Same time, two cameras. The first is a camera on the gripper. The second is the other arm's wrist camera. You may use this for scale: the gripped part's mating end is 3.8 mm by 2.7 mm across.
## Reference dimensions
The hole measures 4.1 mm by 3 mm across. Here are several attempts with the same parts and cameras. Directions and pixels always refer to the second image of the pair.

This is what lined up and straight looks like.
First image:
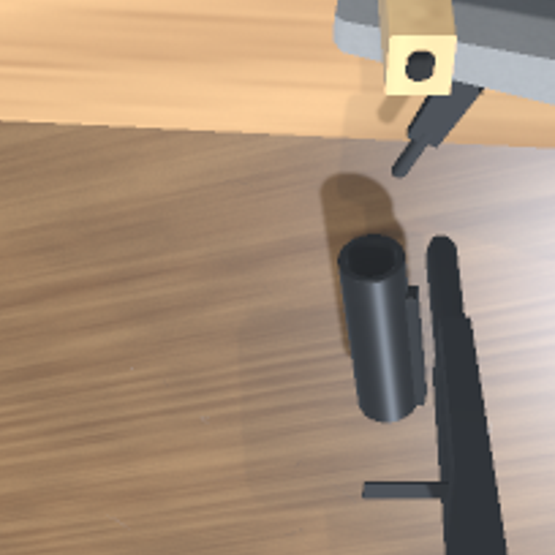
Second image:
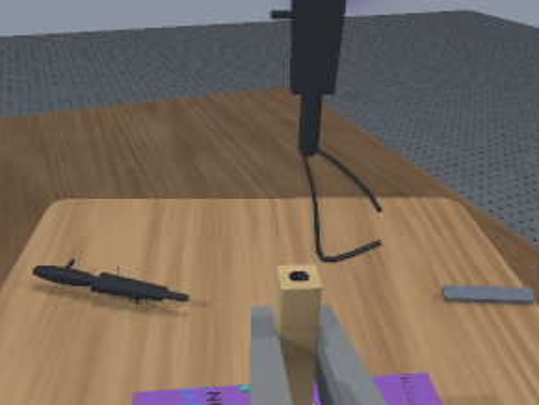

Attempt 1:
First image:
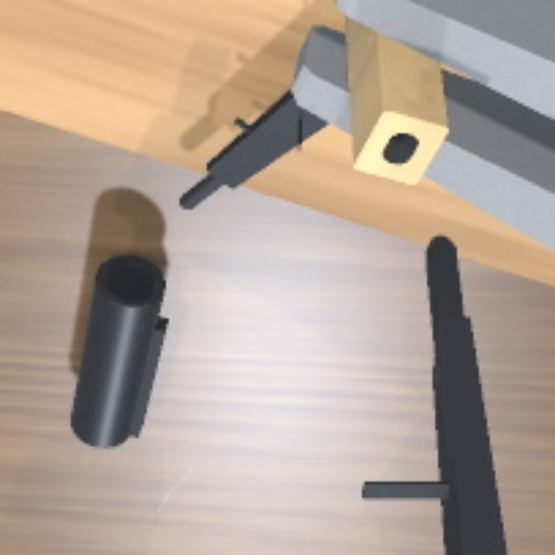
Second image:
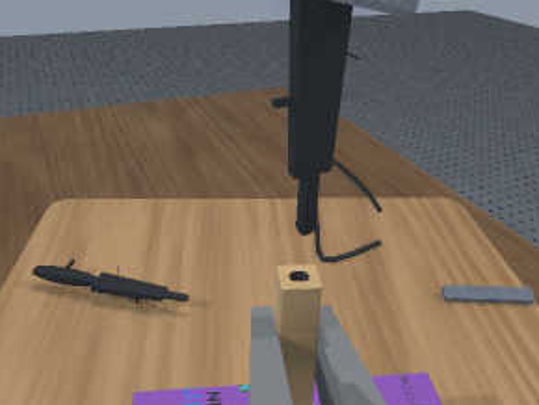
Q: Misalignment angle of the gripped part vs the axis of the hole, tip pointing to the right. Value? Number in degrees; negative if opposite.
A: 0.0
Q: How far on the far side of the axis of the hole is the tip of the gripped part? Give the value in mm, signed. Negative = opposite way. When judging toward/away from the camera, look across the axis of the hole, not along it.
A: -3.1
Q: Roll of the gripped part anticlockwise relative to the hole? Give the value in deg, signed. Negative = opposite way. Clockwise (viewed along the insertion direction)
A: 19.9
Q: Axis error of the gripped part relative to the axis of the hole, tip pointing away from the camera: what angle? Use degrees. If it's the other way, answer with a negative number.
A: 0.0

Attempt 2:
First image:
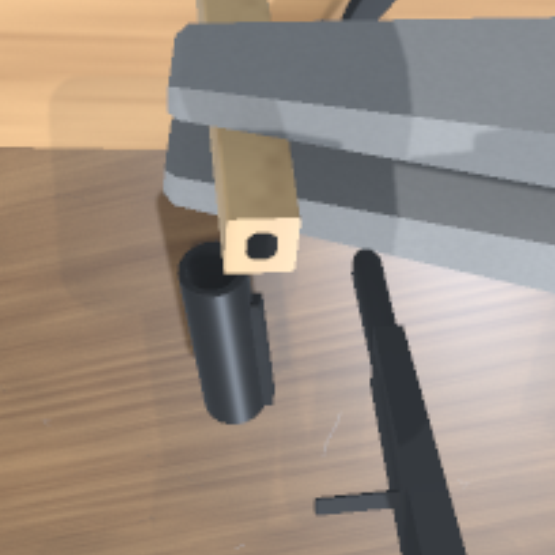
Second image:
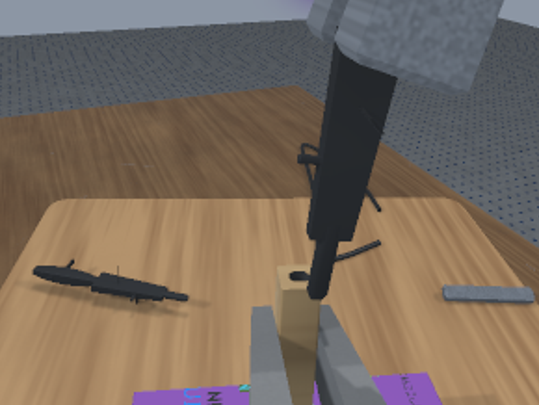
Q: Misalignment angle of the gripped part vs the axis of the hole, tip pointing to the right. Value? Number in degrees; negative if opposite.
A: -6.7
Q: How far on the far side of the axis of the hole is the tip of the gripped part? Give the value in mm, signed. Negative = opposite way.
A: -8.7
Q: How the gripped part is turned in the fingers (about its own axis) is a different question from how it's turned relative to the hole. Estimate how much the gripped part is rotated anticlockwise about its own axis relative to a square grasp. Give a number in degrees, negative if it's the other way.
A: 1.2
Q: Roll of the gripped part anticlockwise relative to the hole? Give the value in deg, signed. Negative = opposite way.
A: 4.0
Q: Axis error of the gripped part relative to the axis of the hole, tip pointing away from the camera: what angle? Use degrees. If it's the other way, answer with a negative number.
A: -1.2
